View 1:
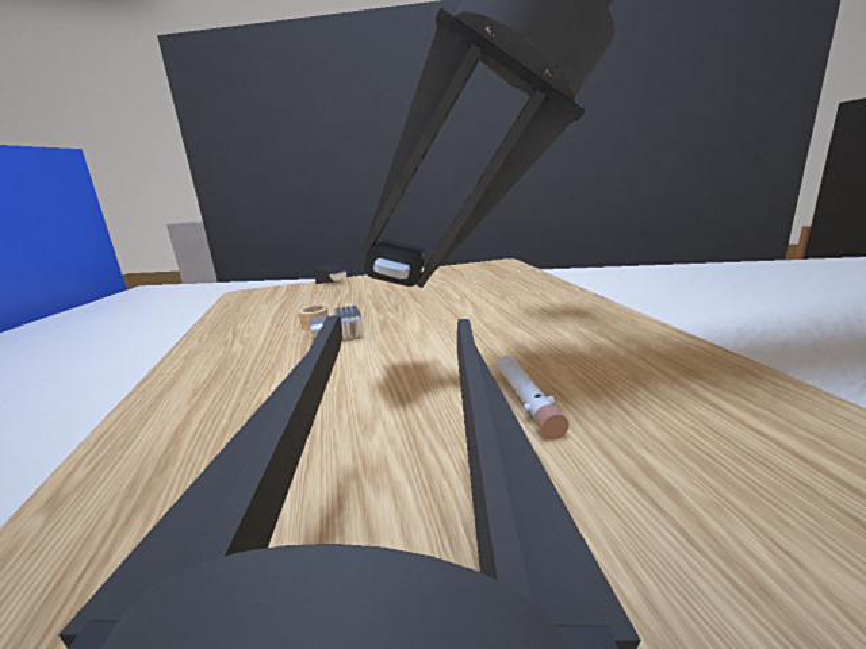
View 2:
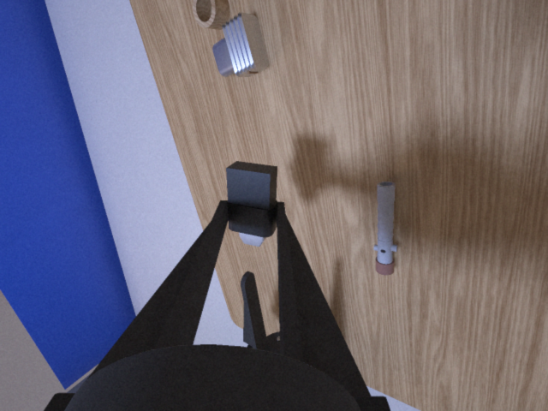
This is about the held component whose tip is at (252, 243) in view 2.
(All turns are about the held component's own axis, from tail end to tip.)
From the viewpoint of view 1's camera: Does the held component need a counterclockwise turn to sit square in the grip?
No

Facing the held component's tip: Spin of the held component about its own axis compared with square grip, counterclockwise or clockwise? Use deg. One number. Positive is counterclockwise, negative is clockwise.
18
